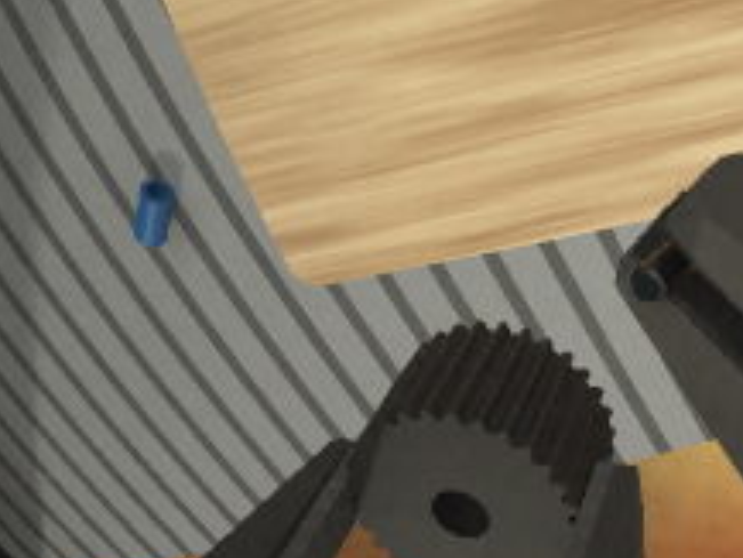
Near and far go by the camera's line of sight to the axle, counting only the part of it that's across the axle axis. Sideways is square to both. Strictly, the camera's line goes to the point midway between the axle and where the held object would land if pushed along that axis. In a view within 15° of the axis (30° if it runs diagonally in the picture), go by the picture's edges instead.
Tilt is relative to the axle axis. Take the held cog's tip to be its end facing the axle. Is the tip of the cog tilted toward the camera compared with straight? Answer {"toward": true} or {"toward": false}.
{"toward": false}
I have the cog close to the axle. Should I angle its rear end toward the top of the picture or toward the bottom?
Top
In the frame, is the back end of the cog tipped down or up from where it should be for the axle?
down
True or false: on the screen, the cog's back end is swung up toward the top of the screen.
False
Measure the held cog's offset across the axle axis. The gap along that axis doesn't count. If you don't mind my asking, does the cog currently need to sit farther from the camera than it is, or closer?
farther
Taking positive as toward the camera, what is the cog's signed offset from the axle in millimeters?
+1 mm
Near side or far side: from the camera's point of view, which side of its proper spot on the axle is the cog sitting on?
Near side
